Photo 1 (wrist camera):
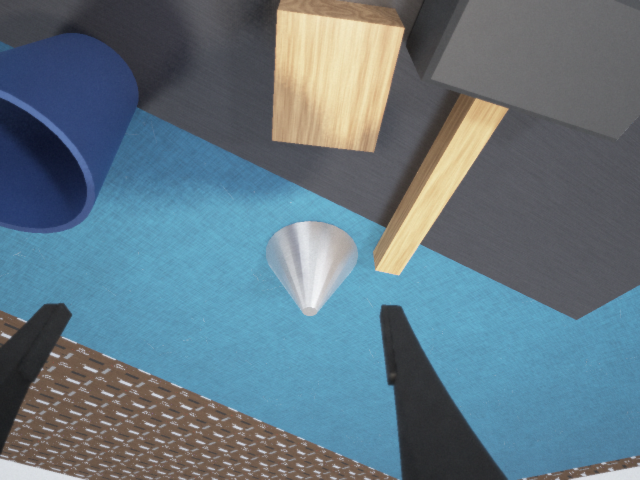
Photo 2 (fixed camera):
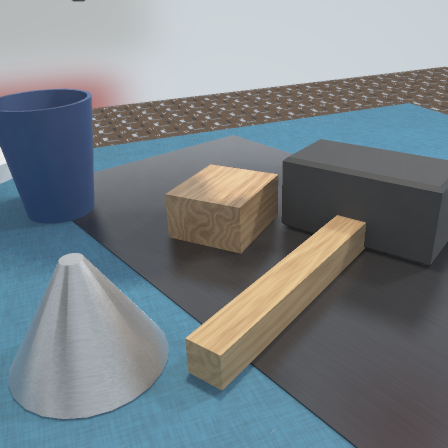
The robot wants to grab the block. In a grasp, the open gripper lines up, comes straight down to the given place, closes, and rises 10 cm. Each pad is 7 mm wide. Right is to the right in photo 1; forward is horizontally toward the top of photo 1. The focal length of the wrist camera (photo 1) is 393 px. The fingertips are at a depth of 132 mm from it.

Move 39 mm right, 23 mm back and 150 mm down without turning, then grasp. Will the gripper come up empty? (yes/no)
yes

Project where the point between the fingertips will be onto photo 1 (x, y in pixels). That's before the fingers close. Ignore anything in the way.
(333, 143)
